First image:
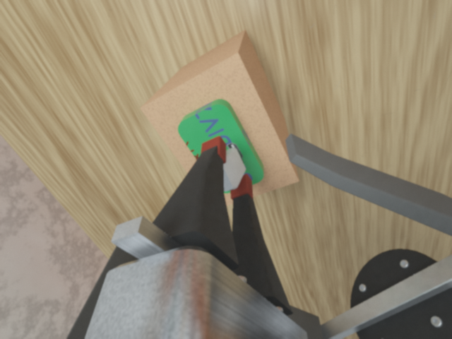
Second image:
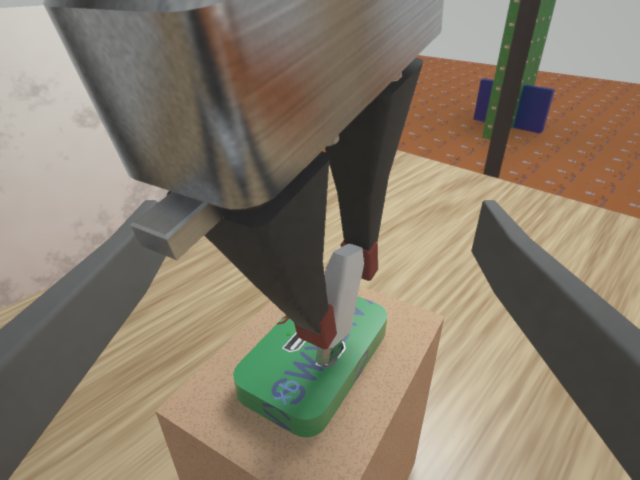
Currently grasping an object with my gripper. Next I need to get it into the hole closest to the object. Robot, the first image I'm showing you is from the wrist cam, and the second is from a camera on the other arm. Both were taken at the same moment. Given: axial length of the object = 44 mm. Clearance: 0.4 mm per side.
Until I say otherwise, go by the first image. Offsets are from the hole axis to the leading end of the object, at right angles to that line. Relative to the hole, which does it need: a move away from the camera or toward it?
toward
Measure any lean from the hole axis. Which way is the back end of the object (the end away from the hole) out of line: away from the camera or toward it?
Toward it
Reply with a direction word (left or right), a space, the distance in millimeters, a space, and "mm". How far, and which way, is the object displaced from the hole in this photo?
right 2 mm
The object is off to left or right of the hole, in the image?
Right
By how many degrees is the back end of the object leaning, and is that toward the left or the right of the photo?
9°, toward the left.
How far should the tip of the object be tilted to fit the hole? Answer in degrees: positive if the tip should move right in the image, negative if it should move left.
-9°
